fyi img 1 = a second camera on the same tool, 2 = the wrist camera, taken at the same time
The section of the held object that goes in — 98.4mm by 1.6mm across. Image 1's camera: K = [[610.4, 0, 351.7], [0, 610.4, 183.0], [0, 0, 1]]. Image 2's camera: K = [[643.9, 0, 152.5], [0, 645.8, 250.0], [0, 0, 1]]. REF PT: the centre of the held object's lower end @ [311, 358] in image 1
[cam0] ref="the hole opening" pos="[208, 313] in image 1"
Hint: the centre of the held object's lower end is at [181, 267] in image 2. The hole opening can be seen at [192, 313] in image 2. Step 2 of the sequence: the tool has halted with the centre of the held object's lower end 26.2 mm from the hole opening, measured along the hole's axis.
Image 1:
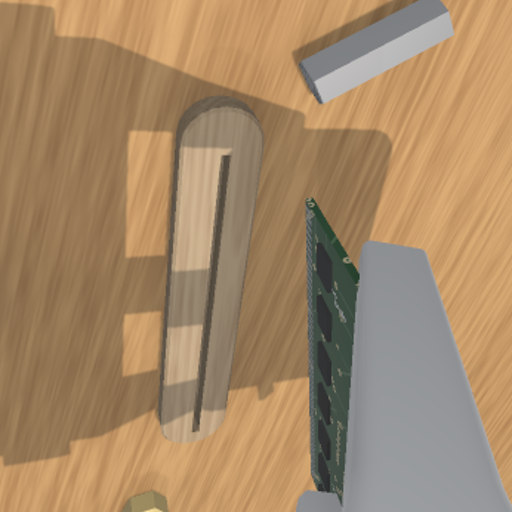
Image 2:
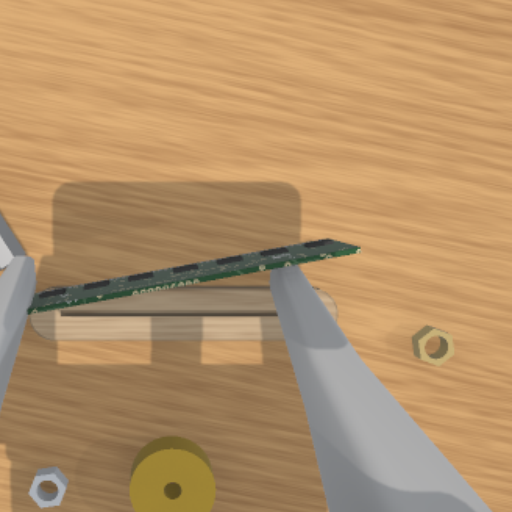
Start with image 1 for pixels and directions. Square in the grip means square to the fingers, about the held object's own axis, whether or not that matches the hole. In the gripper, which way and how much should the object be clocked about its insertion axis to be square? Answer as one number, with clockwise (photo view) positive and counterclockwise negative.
11°
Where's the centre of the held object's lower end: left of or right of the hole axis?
Right
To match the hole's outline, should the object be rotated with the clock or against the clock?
with
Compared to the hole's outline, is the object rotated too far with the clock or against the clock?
against
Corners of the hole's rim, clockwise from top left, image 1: [221, 163], [229, 163], [199, 427], [192, 428]
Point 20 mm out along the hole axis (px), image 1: [223, 367]
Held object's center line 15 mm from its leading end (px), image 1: [332, 405]
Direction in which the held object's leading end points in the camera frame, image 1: [-0.37, -0.52, 0.77]
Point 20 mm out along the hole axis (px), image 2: [196, 324]
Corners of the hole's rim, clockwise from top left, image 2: [66, 310], [318, 310], [318, 316], [66, 316]
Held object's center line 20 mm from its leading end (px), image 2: [184, 275]
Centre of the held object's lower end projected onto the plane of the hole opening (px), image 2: [178, 259]
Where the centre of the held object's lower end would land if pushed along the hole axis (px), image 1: [281, 290]
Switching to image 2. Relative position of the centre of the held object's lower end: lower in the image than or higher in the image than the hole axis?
Higher
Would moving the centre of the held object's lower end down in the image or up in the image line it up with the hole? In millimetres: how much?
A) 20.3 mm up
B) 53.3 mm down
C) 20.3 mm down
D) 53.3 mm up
C
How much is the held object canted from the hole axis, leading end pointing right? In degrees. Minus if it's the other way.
0
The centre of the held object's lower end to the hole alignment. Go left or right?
Right
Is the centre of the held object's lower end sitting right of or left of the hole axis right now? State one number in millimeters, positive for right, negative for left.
-5.4
